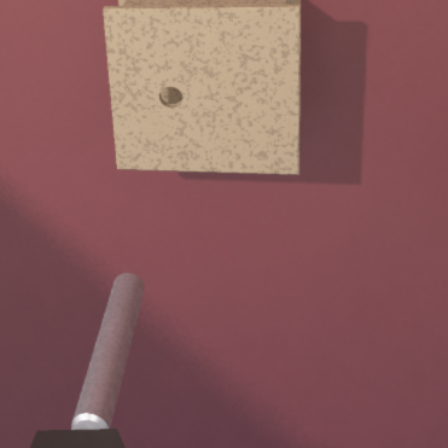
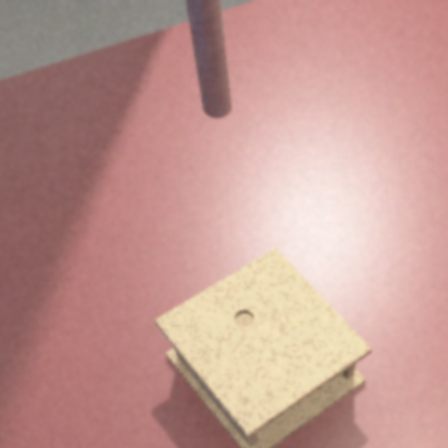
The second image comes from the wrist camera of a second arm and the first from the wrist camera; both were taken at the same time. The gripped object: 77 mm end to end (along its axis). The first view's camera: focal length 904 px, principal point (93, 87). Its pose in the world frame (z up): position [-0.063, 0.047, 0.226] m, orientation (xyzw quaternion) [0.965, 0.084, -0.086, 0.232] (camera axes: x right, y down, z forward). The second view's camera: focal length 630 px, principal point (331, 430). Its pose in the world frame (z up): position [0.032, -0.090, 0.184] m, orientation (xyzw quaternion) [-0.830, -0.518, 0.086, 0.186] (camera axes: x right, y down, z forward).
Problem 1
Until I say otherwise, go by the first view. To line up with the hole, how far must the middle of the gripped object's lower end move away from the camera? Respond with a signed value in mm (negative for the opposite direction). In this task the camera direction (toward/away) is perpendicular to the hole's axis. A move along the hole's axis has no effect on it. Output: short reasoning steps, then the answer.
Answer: The first view: leading end at (129, 283), hole at (170, 97)
The second view: leading end at (217, 110), hole at (244, 317)
Let g be the gap along the axis, d the offset away from the first view's camera, and s the offset to the right in the first view
s ≈ 2.4 mm
In the first view it looks 34.5 mm out along the axis: 0.46 g + 0.89 d - 0.01 s = 34.5
In the second view it looks 39.6 mm out along the axis: 0.56 g - 0.18 d - 0.81 s = 39.6
Solving: g = 74.3 mm, d = 0.4 mm
Final answer: -0.4
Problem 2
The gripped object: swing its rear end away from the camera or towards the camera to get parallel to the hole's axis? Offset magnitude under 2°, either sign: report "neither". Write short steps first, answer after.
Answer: Leading end at (129, 283)
30 mm back along its center line: (96, 407)
If it were straight, that would be at (96, 407)
The difference has a component of 0.0 px away from the camera
At about 4.75 px/mm, that's 0.0 / 4.75 = 0.0 mm
Its rear end leans asin(0.0 / 30) = 0° that way
Final answer: neither
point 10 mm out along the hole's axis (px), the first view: (165, 115)
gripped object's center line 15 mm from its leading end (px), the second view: (207, 34)
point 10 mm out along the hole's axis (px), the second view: (241, 298)
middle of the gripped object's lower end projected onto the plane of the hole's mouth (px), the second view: (246, 324)
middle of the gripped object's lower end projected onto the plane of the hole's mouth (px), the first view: (179, 100)
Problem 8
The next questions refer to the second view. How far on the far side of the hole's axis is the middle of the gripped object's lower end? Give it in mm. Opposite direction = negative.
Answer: -2.3
